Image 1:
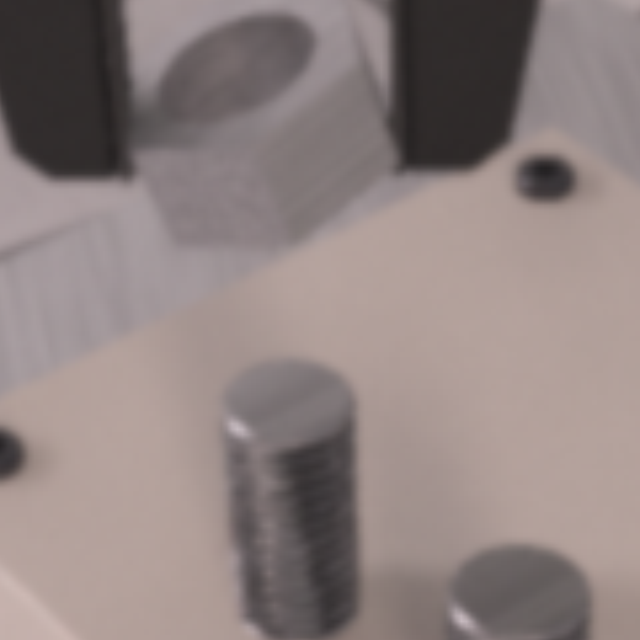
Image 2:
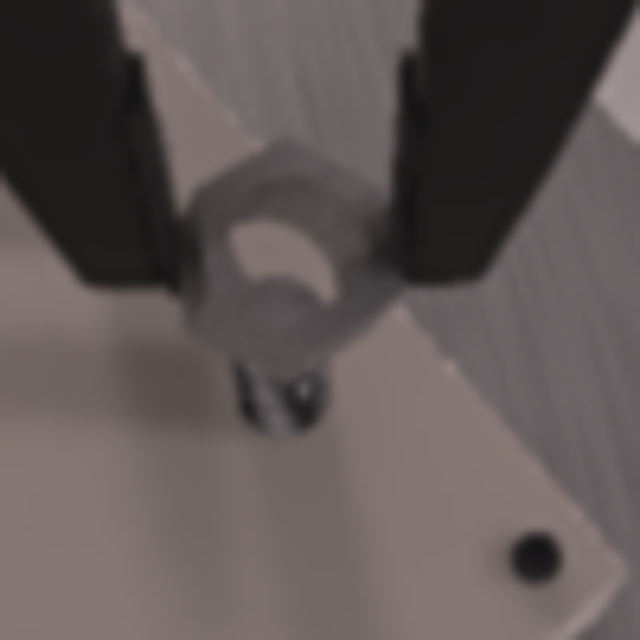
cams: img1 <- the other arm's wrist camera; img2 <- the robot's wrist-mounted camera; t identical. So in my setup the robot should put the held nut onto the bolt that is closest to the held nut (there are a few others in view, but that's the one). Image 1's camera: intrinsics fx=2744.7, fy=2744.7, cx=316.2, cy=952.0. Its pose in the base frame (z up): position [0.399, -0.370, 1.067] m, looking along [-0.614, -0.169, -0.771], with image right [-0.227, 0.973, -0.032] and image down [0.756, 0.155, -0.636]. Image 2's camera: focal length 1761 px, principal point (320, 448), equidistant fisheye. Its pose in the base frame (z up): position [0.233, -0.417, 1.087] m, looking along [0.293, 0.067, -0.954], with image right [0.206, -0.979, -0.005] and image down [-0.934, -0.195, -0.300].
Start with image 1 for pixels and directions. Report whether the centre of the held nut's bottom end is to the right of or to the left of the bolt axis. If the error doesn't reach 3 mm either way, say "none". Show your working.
Lower end at (280, 170), bolt at (287, 398)
Gap along the axis ≈ 13.5 mm
Pushed straight on, it lands at (290, 369)
Its miss has a component of 4.2 px right
Scale that way ≈ 17.31 px/mm
Offset = 4.2 / 17.31 = 0.2 mm
Final answer: none
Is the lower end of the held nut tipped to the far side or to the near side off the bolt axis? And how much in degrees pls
1° to the far side
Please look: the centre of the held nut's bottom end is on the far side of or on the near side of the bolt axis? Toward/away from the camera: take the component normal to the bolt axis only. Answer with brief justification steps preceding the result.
Image 1: lower end at (280, 170), bolt at (287, 398)
Image 2: lower end at (270, 282), bolt at (277, 321)
Let g be the gap along the axis, d the offset away from image 1's camera, and s the offset to the right in image 1
s ≈ 0.2 mm
In image 1 it looks 12.1 mm out along the axis: 0.78 g + 0.63 d = 12.1
In image 2 it looks 2.6 mm out along the axis: 0.37 g - 0.93 d + 0.02 s = 2.6
Solving: g = 13.4 mm, d = 2.6 mm
Final answer: far side
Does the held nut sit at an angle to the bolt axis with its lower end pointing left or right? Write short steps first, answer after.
Lower end at (280, 170)
10 mm back along its center line: (213, 16)
If it were straight, that would be at (272, 3)
The difference has a component of 59.3 px left
At about 19.42 px/mm, that's 59.3 / 19.42 = 3.1 mm
Its top leans asin(3.1 / 10) = 18° that way, so its lower end points right
Final answer: right
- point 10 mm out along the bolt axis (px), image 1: (280, 253)
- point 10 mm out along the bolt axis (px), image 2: (273, 268)
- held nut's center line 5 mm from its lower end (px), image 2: (292, 251)
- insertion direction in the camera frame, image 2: [0.01, 0.30, 0.95]
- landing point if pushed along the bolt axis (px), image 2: (276, 354)
